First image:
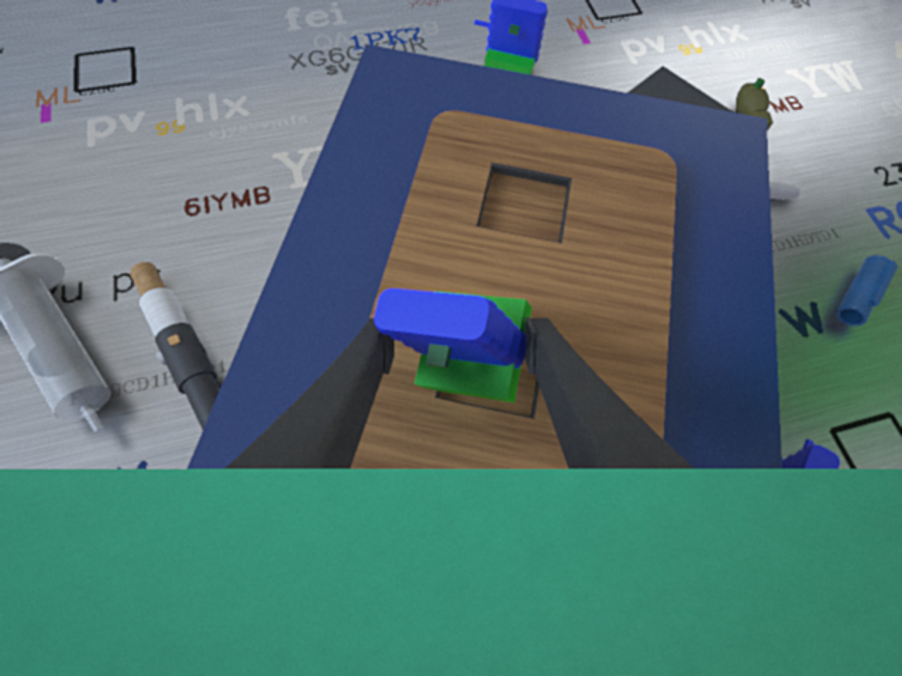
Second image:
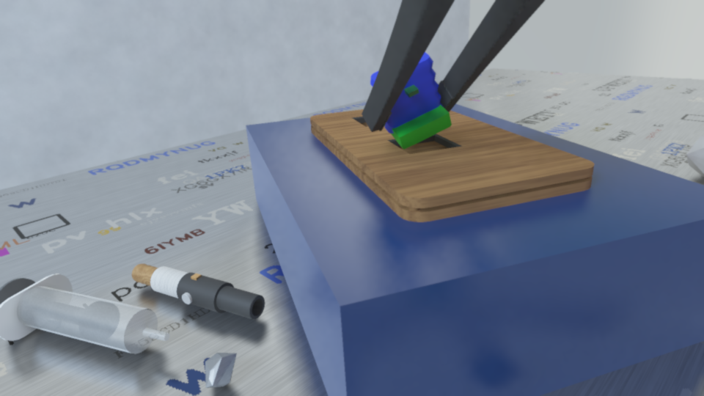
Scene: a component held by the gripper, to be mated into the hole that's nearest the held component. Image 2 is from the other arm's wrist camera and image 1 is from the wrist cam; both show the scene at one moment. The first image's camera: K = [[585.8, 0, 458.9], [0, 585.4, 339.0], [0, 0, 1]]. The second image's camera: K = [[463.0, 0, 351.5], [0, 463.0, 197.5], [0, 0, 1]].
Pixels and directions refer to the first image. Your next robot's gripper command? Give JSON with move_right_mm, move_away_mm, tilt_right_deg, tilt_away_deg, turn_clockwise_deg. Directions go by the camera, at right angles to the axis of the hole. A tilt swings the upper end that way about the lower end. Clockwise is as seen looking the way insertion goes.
{"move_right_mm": 5.6, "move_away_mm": 1.8, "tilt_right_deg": 21, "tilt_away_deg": 16, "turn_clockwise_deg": -2}

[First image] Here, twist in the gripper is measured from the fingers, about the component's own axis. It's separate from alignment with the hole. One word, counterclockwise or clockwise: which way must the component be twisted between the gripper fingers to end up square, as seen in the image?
counterclockwise

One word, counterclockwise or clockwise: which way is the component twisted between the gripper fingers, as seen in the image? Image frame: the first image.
clockwise

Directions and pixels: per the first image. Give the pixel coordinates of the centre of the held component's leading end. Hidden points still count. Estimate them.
(479, 349)

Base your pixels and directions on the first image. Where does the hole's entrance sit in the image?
(493, 363)

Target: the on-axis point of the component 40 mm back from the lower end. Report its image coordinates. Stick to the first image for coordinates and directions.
(429, 313)

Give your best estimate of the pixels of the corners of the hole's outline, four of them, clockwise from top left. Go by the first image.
(457, 314), (545, 332), (531, 415), (438, 395)

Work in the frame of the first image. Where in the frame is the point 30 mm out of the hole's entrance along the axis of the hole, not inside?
(503, 322)

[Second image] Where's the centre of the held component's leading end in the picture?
(416, 126)

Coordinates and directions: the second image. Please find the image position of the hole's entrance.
(423, 143)

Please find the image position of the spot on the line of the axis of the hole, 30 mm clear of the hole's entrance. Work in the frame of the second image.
(423, 93)

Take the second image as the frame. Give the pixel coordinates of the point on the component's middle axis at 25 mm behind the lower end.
(406, 90)

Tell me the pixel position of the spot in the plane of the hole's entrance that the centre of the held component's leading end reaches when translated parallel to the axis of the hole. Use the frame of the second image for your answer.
(416, 144)

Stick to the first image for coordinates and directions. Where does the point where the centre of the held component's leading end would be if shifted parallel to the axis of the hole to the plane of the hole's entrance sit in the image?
(476, 364)

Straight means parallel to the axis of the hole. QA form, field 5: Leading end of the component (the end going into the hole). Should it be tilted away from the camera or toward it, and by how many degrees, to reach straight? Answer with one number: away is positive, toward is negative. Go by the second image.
-22.9°

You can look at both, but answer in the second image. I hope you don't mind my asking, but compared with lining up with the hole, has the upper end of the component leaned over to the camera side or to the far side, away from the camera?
Camera side
